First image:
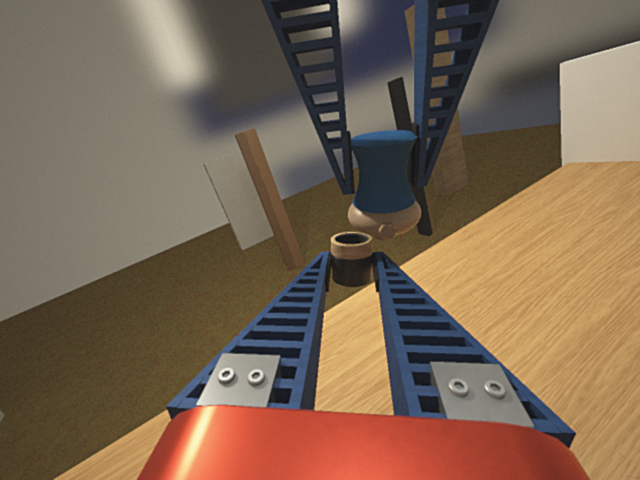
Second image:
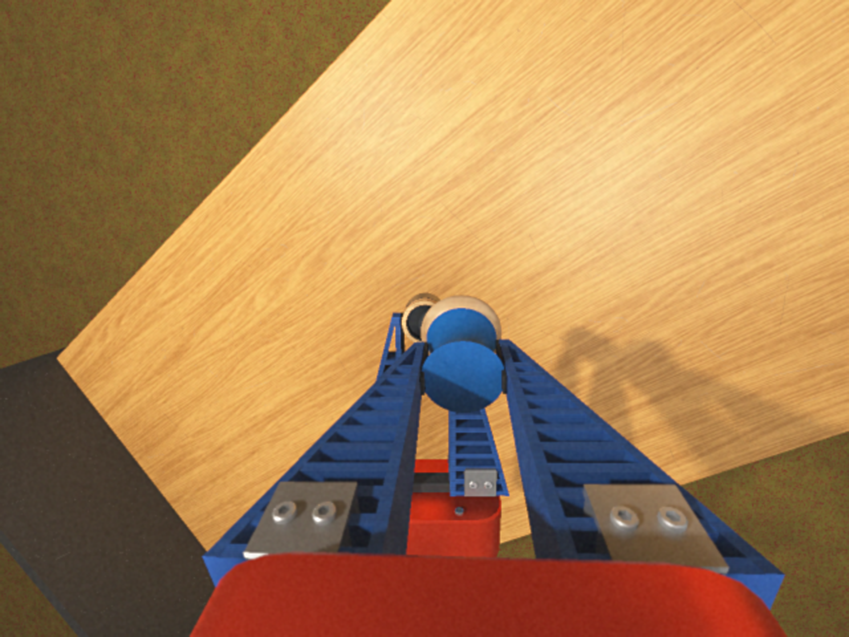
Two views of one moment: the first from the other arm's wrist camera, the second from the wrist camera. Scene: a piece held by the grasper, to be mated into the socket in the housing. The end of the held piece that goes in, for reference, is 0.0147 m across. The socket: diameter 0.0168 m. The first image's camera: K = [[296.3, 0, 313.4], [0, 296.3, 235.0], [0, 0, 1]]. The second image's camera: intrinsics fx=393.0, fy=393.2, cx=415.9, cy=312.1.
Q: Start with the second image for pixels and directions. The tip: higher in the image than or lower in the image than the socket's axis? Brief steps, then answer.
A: Tip at (460, 321), socket at (424, 323)
Gap along the axis ≈ 1.2 mm
Pushed straight in, it lands at (460, 320)
Its miss has a component of 3.2 px up in the image
Scale that way ≈ 2.02 px/mm
Offset = 3.2 / 2.02 = 1.6 mm
Final answer: higher

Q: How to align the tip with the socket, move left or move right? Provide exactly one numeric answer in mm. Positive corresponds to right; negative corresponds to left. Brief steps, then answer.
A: Tip at (460, 321), socket at (424, 323)
Gap along the axis ≈ 1.2 mm
Pushed straight in, it lands at (460, 320)
Its miss has a component of 35.4 px right
Scale that way ≈ 2.09 px/mm
Offset = 35.4 / 2.09 = 16.9 mm
Final answer: -16.9

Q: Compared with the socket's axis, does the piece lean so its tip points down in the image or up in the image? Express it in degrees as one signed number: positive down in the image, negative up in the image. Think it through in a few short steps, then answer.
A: Tip at (460, 321)
30 mm back along its center line: (461, 351)
If it were straight, that would be at (466, 338)
The difference has a component of 13.2 px down in the image
At about 2.38 px/mm, that's 13.2 / 2.38 = 5.5 mm
Its rear end leans asin(5.5 / 30) = 11° that way, so its tip points up in the image
Final answer: -11

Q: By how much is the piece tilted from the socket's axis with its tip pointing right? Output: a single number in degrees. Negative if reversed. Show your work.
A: Tip at (460, 321)
30 mm back along its center line: (461, 351)
If it were straight, that would be at (466, 338)
The difference has a component of 4.3 px left
At about 2.49 px/mm, that's 4.3 / 2.49 = 1.7 mm
Its rear end leans asin(1.7 / 30) = 3° that way, so its tip points right
Final answer: 3
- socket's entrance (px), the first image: (351, 238)
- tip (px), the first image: (383, 235)
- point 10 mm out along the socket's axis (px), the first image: (351, 220)
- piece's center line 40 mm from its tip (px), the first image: (382, 160)
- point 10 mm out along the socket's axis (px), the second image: (424, 328)
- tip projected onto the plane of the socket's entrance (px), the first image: (383, 237)

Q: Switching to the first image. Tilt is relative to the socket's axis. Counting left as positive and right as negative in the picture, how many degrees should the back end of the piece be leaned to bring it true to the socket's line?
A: -3°

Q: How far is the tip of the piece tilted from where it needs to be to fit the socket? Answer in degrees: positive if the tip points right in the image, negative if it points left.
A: +3°

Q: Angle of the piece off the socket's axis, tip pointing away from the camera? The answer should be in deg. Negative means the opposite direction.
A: 11

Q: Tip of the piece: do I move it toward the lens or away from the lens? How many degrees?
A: Toward the lens, 11°
